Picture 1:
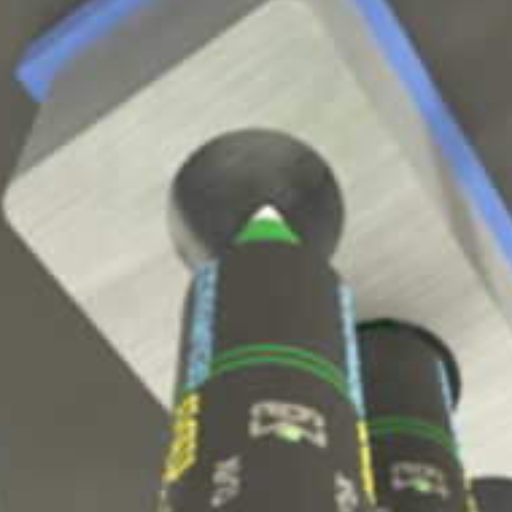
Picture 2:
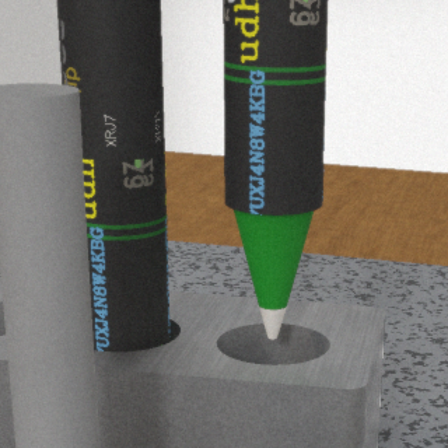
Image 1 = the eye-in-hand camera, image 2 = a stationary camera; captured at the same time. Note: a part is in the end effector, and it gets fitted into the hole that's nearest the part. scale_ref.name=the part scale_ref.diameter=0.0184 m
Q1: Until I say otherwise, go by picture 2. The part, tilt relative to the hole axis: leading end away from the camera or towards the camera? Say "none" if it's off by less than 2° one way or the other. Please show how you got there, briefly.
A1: Leading end at (272, 337)
50 mm back along its center line: (275, 77)
If it were straight, that would be at (276, 77)
The difference has a component of 0.0 px away from the camera
At about 0.76 px/mm, that's 0.0 / 0.76 = 0.0 mm
Its rear end leans asin(0.0 / 50) = 0° that way
So: none
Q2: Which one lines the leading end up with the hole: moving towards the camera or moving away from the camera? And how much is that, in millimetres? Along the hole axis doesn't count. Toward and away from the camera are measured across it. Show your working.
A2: Picture 2: leading end at (272, 337), hole at (273, 343)
Picture 1: leading end at (266, 214), hole at (255, 217)
Let g be the gap along the axis, d the offset away from picture 2's camera, and s the offset to the right in picture 2
s ≈ -0.2 mm
In picture 2 it looks 1.1 mm out along the axis: 0.93 g + 0.37 d = 1.1
In picture 1 it looks 1.4 mm across the axis (right is positive): -0.7 d - 0.72 s = 1.4
Solving: g = 1.9 mm, d = -1.8 mm
So: away, 1.8 mm
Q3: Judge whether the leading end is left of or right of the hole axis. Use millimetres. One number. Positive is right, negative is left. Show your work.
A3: Leading end at (272, 337), hole at (273, 343)
Gap along the axis ≈ 1.9 mm
Pushed straight in, it lands at (272, 346)
Its miss has a component of 1.0 px left
Scale that way ≈ 5.03 px/mm
Offset = 1.0 / 5.03 = 0.2 mm
So: -0.2
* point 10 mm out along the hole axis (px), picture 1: (254, 251)
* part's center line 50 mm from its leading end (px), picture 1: (267, 432)
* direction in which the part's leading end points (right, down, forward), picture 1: [0.00, -0.63, 0.78]
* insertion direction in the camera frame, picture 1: [0.00, -0.62, 0.78]
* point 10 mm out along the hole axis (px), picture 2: (274, 295)
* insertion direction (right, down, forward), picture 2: [-0.03, 0.92, 0.39]
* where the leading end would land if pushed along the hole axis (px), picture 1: (266, 208)
